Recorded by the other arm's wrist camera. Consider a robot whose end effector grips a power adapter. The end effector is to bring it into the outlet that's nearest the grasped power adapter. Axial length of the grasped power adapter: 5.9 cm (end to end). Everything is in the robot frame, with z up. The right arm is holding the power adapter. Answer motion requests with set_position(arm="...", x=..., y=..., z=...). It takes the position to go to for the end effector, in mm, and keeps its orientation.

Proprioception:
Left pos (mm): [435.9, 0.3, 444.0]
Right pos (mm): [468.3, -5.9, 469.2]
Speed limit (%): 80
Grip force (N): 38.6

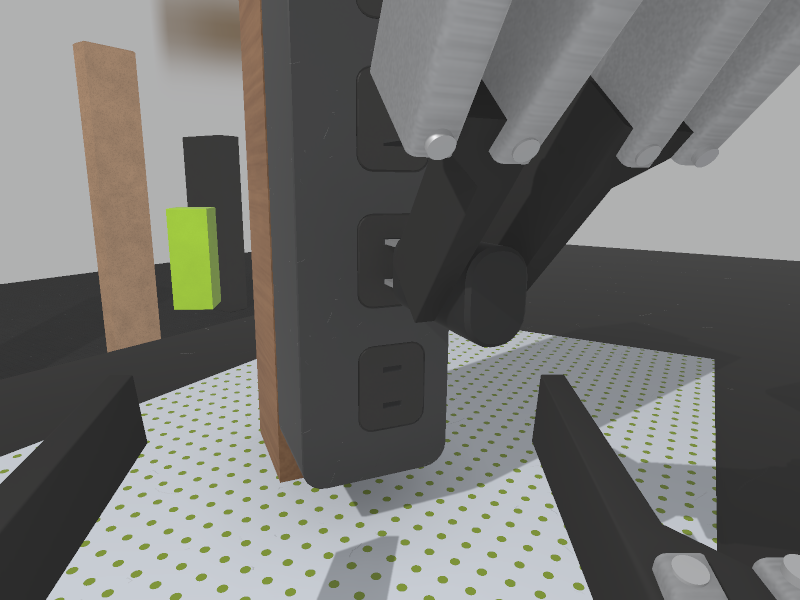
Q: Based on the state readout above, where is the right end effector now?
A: [468.3, -5.9, 469.2]
